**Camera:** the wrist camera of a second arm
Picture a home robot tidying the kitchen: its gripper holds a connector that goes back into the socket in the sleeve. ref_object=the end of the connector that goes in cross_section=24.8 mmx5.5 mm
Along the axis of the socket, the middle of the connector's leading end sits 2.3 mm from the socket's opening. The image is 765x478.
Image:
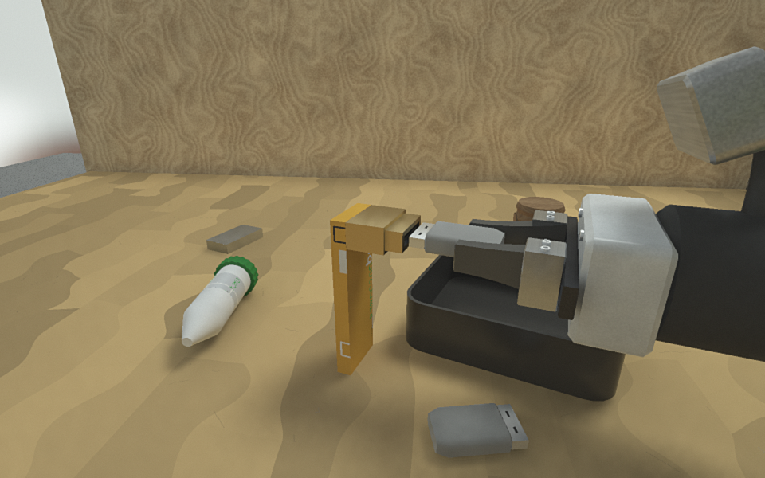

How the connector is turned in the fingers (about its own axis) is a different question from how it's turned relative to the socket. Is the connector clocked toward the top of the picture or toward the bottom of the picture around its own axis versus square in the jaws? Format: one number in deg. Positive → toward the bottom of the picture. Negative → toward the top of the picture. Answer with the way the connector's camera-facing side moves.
0
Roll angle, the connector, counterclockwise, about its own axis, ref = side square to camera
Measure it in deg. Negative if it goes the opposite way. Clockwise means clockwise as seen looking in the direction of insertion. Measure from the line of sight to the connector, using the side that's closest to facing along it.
22
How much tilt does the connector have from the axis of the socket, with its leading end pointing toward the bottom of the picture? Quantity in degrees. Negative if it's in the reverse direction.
0
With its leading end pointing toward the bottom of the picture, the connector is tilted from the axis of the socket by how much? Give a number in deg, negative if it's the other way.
0
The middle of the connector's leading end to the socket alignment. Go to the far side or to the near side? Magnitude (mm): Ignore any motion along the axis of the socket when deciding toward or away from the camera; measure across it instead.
0.0 mm
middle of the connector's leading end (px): (415, 234)
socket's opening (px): (412, 233)
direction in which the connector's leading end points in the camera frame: [-0.92, -0.14, 0.36]
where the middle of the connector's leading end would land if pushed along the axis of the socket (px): (412, 233)
